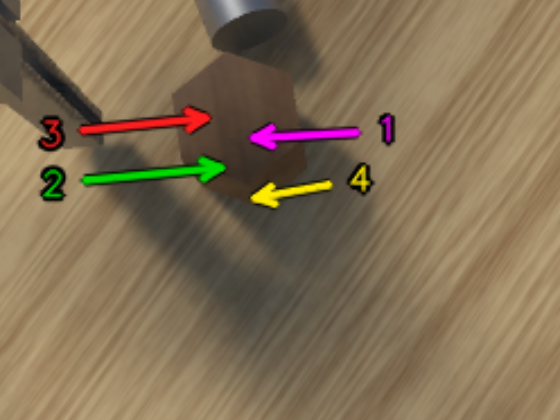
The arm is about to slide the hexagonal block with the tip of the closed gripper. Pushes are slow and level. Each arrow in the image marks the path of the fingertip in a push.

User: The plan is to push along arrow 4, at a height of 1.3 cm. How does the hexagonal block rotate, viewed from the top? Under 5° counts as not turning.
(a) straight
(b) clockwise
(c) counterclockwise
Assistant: b
